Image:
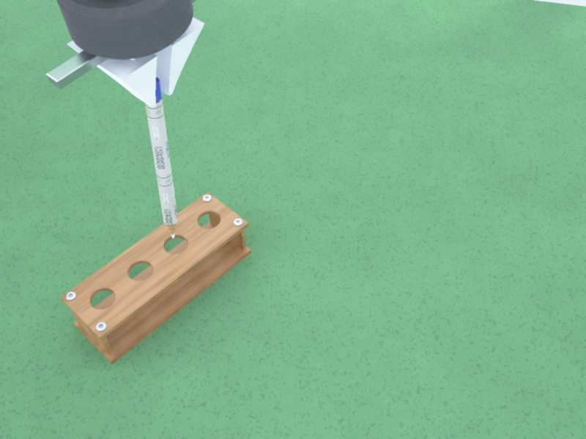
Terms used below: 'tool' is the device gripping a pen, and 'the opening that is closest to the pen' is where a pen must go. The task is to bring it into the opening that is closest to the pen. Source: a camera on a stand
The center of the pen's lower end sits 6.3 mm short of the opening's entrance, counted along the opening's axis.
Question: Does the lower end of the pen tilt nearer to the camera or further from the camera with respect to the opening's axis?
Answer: nearer
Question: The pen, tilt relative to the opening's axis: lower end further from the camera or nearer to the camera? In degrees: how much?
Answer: nearer, 3°
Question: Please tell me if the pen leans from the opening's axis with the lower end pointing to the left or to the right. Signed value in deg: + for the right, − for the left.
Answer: -4
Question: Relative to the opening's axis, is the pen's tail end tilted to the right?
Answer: yes
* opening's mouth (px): [175, 244]
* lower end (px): [173, 237]
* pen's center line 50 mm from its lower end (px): [166, 188]
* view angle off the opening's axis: 39°
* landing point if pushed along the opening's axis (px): [174, 243]
